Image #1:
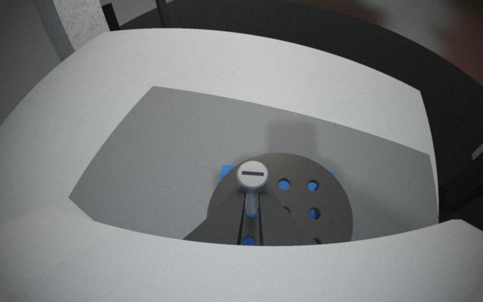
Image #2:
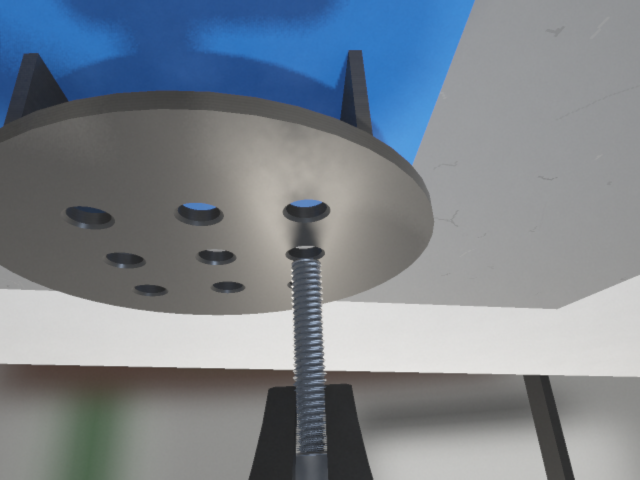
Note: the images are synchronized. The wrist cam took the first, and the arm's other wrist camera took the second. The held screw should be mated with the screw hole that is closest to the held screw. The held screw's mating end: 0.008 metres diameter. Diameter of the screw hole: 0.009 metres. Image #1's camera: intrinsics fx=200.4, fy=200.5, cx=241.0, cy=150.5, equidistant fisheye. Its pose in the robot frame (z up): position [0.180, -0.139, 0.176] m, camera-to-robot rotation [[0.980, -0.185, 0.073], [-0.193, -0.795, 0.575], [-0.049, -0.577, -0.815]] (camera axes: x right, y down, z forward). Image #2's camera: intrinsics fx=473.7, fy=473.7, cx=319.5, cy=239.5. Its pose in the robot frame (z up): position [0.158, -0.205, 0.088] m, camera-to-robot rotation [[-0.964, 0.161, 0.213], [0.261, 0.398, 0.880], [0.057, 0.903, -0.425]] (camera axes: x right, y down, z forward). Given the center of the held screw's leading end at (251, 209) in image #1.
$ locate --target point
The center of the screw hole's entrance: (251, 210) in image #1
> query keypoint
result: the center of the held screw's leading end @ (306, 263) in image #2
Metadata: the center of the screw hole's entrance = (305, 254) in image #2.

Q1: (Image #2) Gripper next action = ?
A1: It's lined up and straight, so slide it straight in.
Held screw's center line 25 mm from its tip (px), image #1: (252, 196)
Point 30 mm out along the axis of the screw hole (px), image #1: (251, 194)
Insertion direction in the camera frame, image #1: [0.05, 0.58, 0.82]
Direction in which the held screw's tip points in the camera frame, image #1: [0.03, 0.58, 0.82]
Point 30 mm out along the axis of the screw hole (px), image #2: (310, 370)
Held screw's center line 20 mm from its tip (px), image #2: (308, 339)
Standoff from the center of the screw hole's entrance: 2.5 mm
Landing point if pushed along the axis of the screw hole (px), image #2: (305, 254)
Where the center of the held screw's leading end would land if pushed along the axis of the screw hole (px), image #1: (251, 210)
